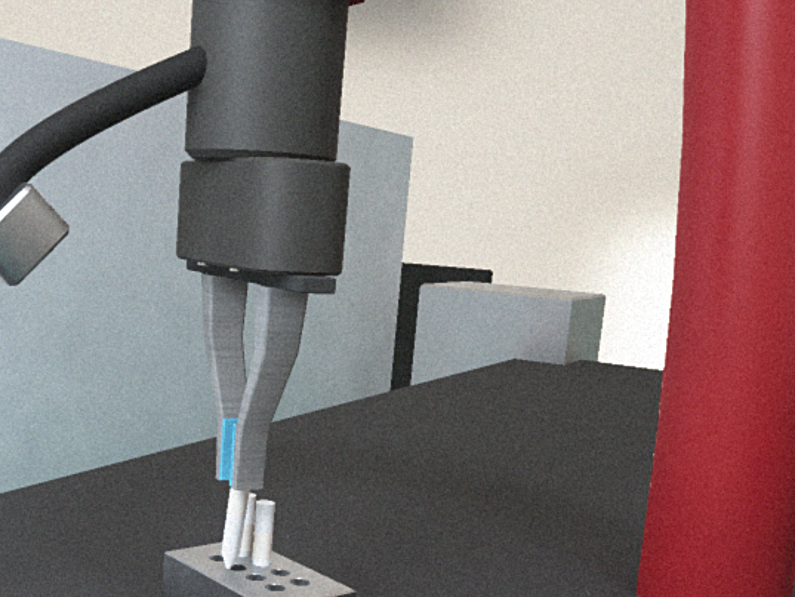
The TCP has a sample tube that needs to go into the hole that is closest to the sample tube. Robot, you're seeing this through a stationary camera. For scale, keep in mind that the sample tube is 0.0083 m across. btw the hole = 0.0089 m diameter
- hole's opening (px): (237, 567)
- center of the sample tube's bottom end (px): (228, 567)
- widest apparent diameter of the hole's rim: 20 px
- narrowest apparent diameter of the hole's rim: 7 px
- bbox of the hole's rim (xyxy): [227, 564, 246, 570]
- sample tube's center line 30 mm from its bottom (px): (237, 505)
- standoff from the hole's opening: 0.3 mm
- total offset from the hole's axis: 4.2 mm
